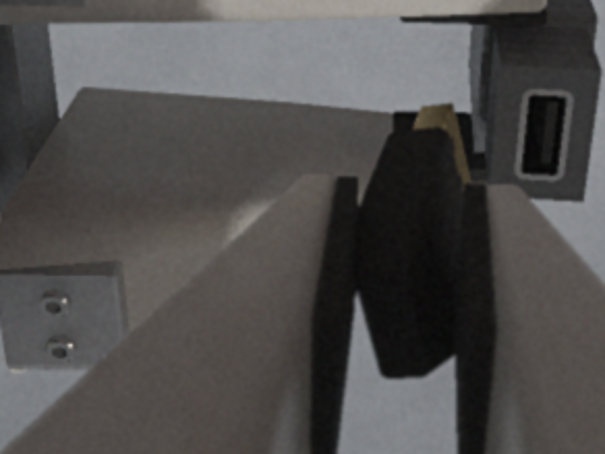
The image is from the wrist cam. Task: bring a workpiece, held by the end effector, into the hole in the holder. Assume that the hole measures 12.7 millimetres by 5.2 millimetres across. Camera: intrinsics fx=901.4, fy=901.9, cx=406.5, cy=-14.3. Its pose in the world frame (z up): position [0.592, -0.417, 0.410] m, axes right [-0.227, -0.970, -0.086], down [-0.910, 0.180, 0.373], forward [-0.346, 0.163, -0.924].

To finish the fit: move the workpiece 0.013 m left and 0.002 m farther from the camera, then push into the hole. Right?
Not yet. That move goes the wrong way. Swing the workpiece's back end 8 degrees right and 4 degrees farther from the camera, pivoting on its tip. Turn it 15 degrees clockwise, as seen from its back end. Move the workpiece 0.013 m right and 0.002 m farther from the camera. Then guide it straight in.

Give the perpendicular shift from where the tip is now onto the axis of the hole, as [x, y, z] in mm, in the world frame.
[-3.6, -12.9, -0.7]

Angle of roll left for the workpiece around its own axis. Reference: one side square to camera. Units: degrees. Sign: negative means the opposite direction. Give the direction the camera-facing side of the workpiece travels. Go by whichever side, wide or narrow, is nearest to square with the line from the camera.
26

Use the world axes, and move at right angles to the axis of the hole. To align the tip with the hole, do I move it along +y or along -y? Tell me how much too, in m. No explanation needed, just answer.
-y, 0.013 m

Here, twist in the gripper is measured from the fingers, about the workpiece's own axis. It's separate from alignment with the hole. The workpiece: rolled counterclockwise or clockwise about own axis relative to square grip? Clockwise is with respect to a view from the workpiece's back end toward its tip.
Counterclockwise

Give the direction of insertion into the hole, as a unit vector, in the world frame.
[0.02, 0.05, -1.00]

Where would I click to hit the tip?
(446, 143)

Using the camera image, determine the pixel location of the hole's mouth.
(543, 135)

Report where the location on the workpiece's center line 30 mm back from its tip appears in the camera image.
(404, 287)

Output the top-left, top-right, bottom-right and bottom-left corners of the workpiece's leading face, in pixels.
(420, 105), (453, 101), (471, 181), (439, 184)

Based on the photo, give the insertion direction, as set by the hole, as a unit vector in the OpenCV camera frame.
[0.03, -0.38, 0.92]

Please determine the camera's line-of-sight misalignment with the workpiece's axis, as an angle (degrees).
30 degrees

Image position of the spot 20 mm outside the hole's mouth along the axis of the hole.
(561, 227)

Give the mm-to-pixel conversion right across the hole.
7.4

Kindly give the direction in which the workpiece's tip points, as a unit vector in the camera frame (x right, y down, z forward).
[0.18, -0.33, 0.93]

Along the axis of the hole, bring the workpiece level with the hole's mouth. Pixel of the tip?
(446, 130)

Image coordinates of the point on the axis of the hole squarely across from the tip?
(546, 149)
